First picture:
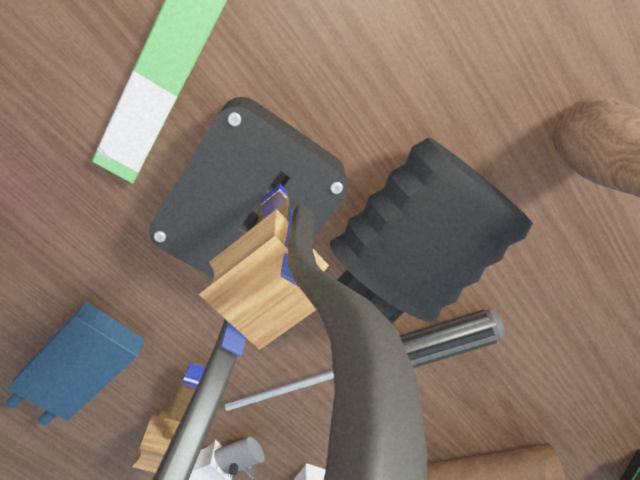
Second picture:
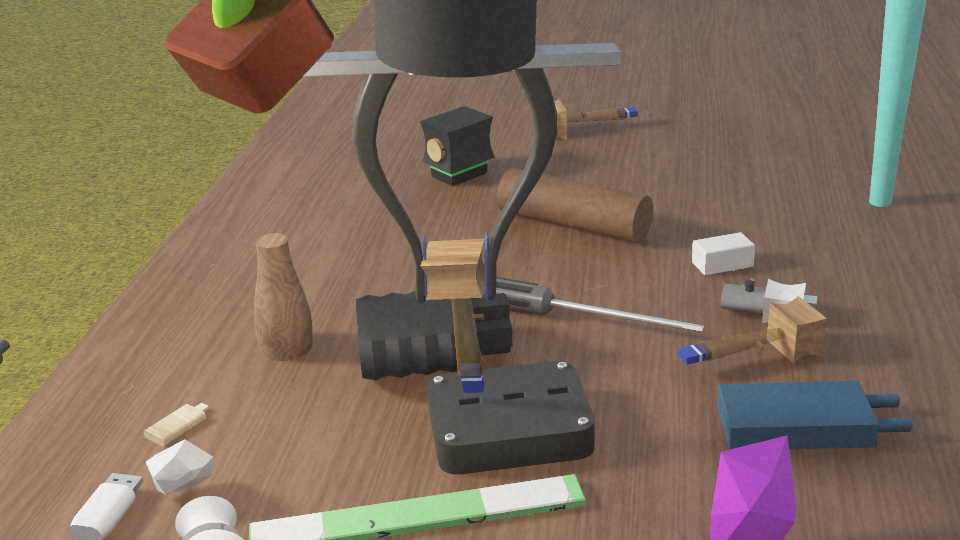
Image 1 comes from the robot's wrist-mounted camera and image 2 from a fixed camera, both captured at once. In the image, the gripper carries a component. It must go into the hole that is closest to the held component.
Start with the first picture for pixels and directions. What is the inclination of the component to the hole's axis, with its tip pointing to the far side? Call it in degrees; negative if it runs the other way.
4
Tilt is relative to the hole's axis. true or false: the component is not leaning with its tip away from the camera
false
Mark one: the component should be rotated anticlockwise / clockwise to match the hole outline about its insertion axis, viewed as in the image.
anticlockwise
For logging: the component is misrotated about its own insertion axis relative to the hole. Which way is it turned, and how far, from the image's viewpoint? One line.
clockwise 16 degrees
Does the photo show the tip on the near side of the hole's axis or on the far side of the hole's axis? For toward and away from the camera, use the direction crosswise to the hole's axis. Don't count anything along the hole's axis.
Far side
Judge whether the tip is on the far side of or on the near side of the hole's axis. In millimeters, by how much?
2.0 mm to the far side
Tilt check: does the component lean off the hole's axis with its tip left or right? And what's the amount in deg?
2° left
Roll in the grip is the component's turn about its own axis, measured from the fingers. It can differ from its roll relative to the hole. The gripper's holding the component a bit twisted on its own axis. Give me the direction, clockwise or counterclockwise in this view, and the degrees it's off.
Clockwise, 16°
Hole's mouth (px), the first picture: [278, 184]
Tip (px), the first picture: [274, 194]
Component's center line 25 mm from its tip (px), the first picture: [272, 222]
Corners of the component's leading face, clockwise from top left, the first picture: [262, 197], [279, 183], [286, 191], [269, 205]
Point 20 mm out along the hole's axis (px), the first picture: [274, 207]
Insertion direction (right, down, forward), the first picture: [-0.01, -0.49, 0.87]
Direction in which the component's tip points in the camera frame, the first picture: [-0.06, -0.43, 0.90]
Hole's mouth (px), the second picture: [469, 400]
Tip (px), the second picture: [474, 390]
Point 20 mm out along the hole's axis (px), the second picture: [467, 362]
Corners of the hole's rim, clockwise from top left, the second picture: [458, 399], [479, 396], [480, 402], [460, 404]
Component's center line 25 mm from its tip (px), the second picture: [466, 342]
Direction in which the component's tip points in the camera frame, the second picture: [0.12, 0.87, 0.47]
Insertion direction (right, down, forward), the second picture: [0.04, 0.88, 0.47]
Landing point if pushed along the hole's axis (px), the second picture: [474, 400]
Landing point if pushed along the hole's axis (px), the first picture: [275, 189]
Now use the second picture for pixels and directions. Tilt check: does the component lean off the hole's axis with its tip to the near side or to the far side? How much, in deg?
0°
